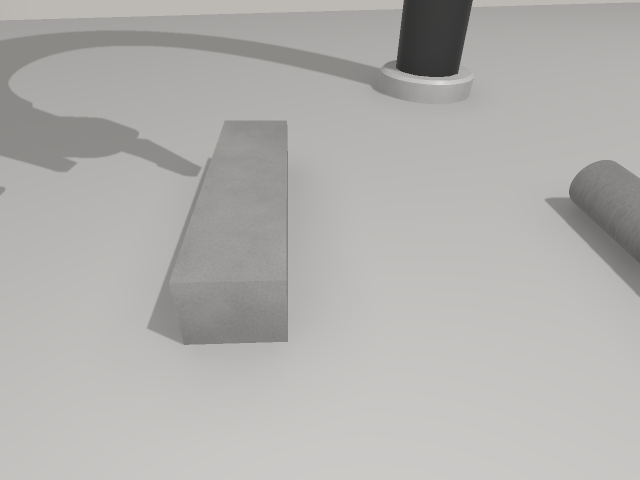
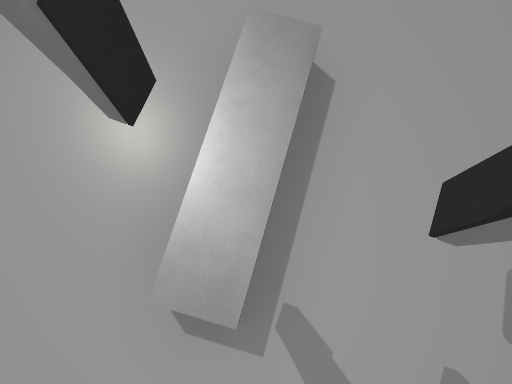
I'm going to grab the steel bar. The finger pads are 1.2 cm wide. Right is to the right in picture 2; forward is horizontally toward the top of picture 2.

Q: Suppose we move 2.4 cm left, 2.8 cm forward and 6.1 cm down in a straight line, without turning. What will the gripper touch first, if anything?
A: Nothing
